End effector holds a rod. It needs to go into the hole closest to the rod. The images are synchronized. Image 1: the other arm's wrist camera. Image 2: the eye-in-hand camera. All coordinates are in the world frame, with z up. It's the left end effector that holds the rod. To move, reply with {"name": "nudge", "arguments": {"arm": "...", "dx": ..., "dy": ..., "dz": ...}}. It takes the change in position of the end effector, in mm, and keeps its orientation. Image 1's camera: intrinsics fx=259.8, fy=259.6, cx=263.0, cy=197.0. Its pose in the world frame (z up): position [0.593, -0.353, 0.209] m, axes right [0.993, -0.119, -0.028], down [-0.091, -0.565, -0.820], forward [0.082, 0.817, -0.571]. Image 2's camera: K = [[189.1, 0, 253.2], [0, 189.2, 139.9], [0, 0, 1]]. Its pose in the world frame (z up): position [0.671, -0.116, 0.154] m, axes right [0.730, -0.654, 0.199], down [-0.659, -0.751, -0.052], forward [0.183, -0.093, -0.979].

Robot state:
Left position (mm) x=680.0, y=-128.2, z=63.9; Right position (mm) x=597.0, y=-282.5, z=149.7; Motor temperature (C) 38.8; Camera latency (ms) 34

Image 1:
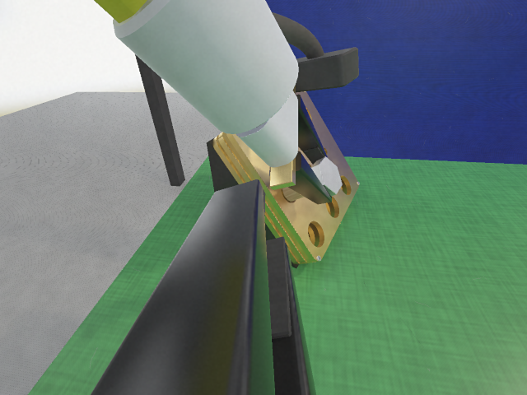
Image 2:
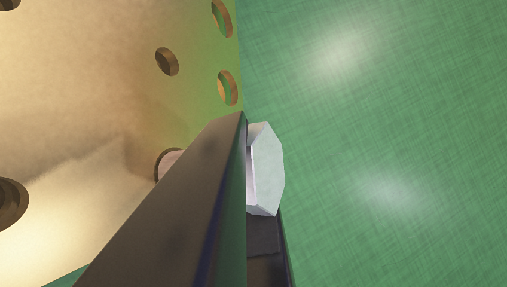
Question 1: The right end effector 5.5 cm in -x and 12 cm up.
{"name": "nudge", "arguments": {"arm": "right", "dx": -55.0, "dy": 0.0, "dz": 120.0}}
